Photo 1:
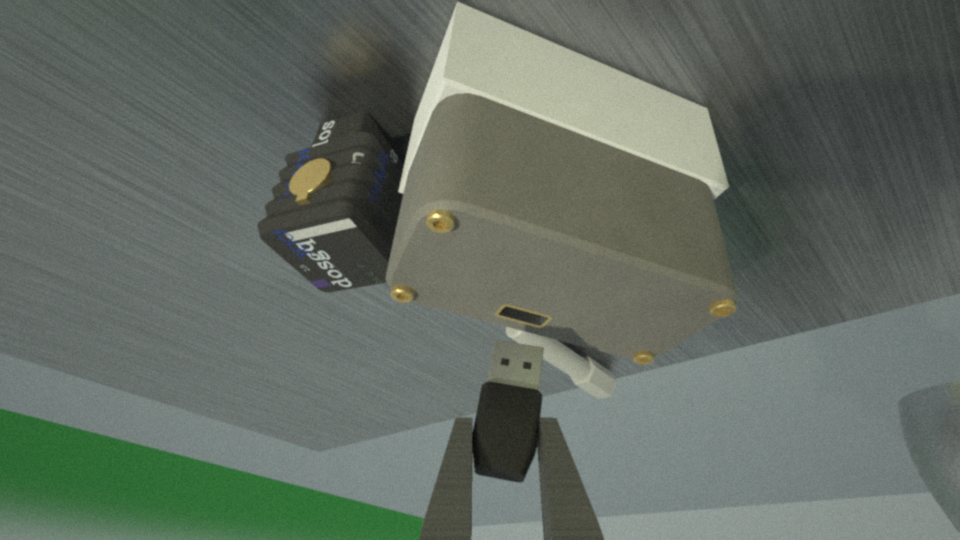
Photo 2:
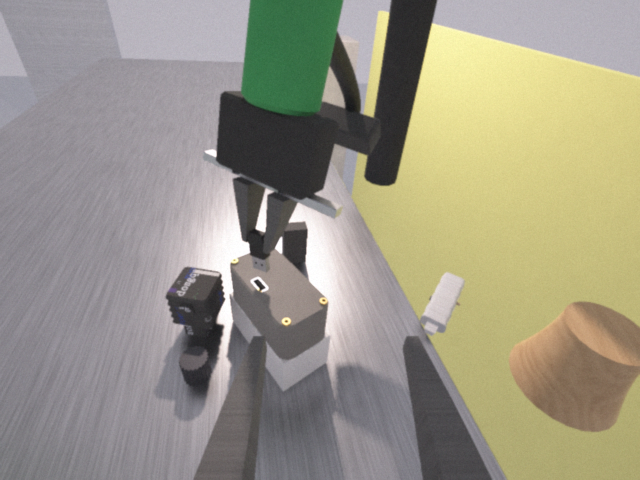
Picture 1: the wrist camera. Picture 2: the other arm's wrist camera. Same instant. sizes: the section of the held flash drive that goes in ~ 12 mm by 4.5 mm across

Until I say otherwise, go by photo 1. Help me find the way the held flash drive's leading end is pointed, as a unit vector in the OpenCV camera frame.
[0.18, -0.78, 0.60]

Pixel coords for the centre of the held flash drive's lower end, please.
x=518, y=347

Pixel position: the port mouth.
x=523, y=316

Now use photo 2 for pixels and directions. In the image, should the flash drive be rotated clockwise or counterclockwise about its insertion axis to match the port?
clockwise

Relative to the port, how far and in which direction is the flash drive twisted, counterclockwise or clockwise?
It's twisted 22.0° counterclockwise.

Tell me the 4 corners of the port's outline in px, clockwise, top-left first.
x=252, y=280, x=258, y=278, x=267, y=288, x=260, y=291

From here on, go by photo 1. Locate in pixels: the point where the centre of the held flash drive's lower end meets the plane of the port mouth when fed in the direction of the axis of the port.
x=520, y=306

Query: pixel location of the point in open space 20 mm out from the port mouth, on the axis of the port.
x=521, y=387

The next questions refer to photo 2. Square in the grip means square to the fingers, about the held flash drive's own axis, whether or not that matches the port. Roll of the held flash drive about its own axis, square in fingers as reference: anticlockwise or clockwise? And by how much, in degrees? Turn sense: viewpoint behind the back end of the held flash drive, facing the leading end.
0.0°

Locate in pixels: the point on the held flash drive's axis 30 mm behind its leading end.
x=257, y=233

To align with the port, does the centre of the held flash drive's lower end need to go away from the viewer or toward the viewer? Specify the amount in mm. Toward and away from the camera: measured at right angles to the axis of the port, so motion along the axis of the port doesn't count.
Toward, 4.2 mm

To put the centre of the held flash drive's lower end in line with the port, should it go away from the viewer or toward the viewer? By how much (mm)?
Toward, 4.2 mm

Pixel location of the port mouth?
x=259, y=284

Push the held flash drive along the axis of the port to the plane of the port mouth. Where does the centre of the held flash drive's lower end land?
x=262, y=280

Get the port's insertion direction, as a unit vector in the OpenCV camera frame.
[-0.07, 0.79, 0.61]

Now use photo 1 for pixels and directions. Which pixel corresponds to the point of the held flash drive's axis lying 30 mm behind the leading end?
x=499, y=470

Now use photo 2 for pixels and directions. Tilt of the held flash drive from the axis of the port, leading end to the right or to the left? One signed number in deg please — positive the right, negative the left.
3.0

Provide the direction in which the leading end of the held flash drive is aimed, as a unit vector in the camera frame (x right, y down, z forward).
[0.00, 0.85, 0.53]

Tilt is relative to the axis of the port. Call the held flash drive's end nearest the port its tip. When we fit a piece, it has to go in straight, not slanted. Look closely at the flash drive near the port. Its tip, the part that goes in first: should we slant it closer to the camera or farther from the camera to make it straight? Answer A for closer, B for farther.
B

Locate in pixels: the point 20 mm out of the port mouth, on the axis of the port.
x=258, y=264

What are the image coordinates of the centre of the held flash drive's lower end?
x=261, y=268

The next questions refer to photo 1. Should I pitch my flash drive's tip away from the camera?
No.
